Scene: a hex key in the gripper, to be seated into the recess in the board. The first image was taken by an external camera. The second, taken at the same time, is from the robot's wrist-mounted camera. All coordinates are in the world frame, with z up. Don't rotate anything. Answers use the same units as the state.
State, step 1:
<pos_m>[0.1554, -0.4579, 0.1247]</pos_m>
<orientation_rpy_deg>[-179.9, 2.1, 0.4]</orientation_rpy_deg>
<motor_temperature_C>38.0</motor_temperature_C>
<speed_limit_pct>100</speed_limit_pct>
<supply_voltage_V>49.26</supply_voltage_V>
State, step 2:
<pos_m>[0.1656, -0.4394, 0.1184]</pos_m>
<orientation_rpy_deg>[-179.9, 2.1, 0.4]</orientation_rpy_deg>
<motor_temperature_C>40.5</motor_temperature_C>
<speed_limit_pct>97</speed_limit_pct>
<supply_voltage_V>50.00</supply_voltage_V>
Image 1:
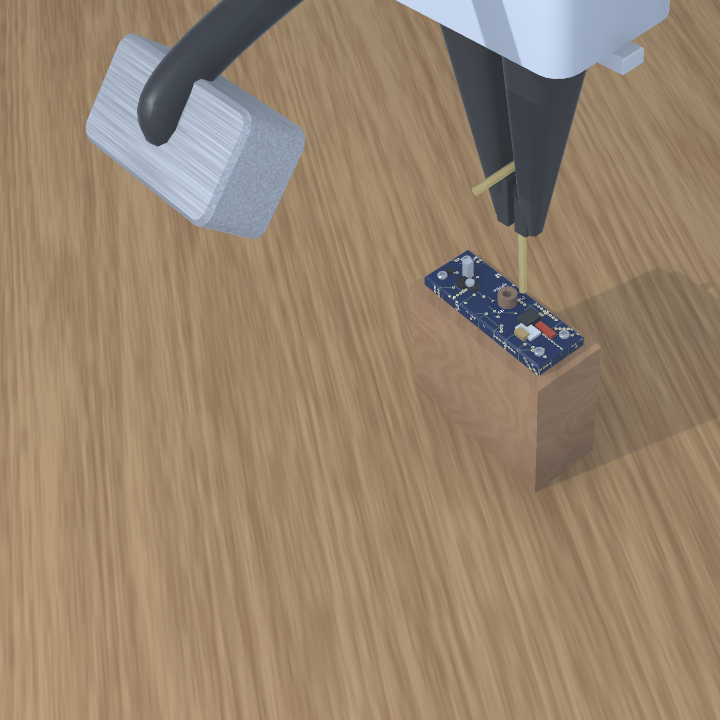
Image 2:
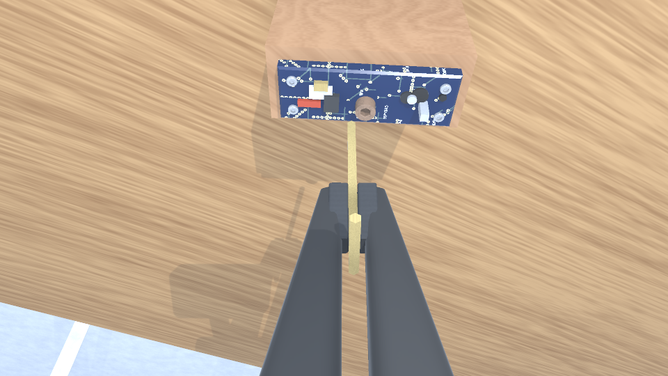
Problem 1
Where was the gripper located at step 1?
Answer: [0.1554, -0.4579, 0.1247]
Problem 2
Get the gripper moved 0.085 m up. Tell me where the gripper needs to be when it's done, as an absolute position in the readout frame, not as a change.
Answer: [0.1656, -0.4394, 0.2034]
